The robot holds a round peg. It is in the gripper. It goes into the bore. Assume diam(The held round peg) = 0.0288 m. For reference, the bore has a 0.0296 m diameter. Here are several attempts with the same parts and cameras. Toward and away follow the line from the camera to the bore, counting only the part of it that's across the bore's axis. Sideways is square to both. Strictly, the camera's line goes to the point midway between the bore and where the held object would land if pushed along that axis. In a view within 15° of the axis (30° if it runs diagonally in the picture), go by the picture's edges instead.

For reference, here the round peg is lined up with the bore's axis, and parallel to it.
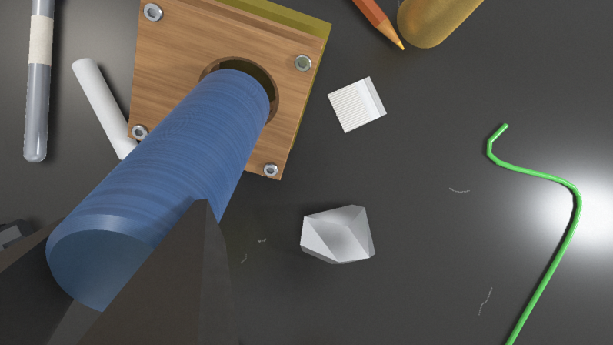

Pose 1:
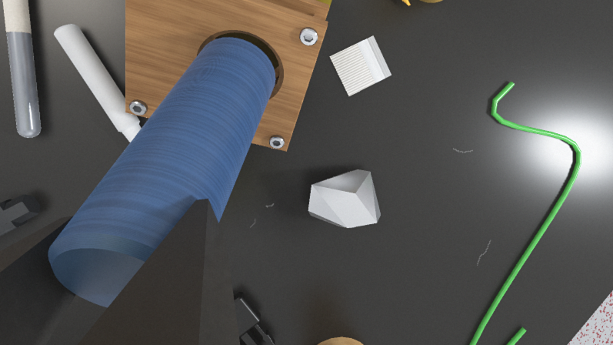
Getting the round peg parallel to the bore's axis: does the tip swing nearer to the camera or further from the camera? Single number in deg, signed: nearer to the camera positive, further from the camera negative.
-3

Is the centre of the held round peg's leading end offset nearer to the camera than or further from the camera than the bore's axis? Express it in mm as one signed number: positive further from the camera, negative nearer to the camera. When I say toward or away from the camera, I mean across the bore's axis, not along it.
-2

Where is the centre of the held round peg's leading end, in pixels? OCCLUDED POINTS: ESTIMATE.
(238, 70)

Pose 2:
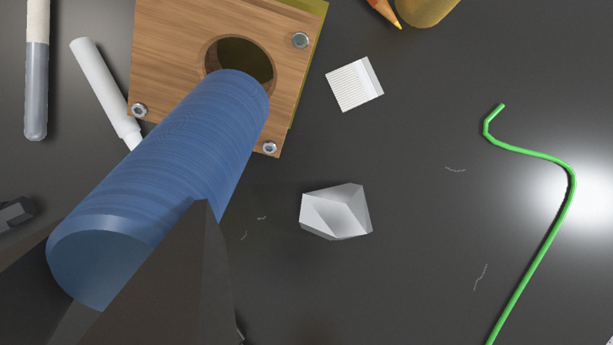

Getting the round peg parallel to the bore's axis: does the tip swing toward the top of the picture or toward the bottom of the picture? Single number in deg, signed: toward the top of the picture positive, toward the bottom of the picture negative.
2

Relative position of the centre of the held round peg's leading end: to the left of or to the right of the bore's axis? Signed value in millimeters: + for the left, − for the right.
-1

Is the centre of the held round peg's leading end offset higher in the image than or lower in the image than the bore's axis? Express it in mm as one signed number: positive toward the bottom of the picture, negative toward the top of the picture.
7

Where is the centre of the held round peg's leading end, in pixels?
(234, 101)

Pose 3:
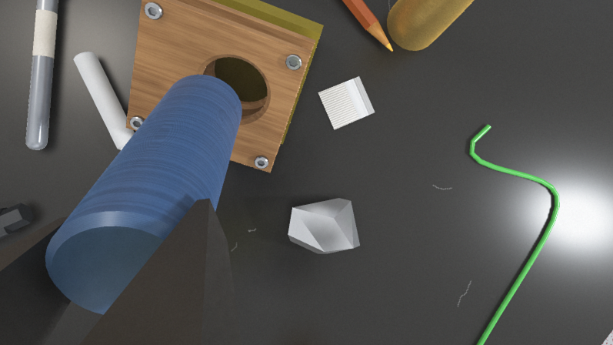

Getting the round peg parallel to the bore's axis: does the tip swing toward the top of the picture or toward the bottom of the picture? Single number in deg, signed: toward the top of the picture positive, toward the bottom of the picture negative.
2

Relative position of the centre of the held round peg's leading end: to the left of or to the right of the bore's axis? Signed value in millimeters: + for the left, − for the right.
6

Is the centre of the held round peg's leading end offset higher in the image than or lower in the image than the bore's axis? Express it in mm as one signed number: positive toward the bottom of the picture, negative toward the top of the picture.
0

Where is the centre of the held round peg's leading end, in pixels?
(205, 107)

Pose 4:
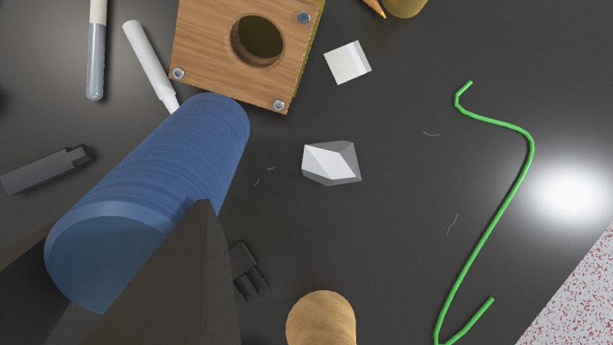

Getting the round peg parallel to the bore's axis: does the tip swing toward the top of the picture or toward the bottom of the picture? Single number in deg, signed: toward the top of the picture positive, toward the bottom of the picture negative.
7

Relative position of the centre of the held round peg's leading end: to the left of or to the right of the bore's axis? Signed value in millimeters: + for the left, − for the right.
2

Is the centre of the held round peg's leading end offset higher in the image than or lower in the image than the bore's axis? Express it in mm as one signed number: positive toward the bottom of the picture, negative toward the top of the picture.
15

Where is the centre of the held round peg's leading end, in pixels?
(214, 125)

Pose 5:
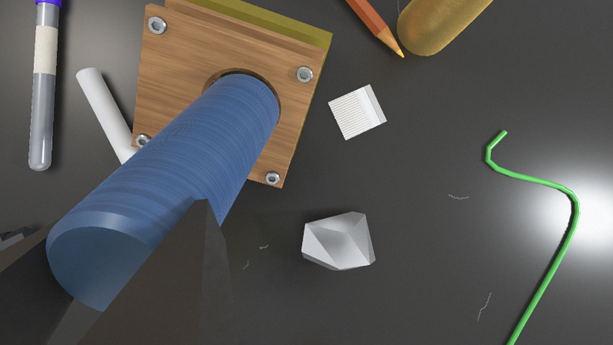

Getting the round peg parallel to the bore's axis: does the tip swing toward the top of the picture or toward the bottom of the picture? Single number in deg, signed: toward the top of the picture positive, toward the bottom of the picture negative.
2

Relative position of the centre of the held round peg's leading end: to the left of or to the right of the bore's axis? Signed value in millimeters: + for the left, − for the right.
-4

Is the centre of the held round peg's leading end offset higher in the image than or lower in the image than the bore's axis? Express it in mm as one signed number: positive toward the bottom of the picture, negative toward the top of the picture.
-3

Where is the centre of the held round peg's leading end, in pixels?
(244, 106)

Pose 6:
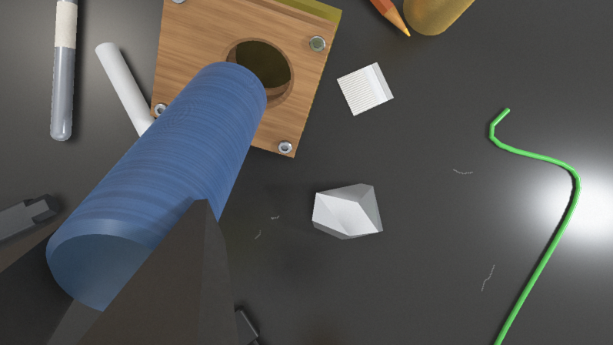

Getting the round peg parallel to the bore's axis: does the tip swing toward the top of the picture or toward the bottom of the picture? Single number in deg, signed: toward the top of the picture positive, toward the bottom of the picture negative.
-3

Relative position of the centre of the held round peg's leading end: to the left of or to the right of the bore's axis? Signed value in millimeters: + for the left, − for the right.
6

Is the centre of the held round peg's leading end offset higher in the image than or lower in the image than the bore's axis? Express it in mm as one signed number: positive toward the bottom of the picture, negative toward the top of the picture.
1

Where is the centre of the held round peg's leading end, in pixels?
(230, 94)

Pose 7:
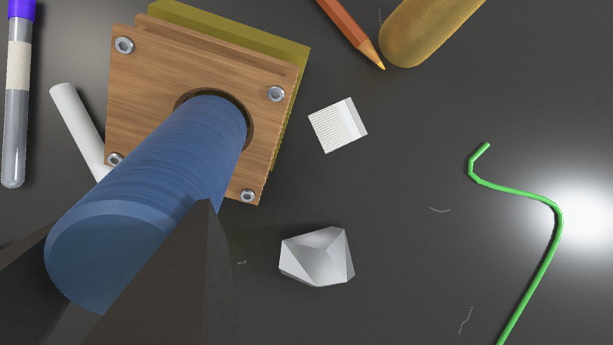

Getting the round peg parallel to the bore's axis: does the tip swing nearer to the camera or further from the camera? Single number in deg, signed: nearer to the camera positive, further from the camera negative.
12

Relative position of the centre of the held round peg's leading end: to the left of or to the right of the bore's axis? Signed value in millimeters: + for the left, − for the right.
0

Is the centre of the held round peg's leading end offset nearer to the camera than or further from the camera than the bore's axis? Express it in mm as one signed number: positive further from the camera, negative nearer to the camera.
0

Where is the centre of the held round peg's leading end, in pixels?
(211, 128)
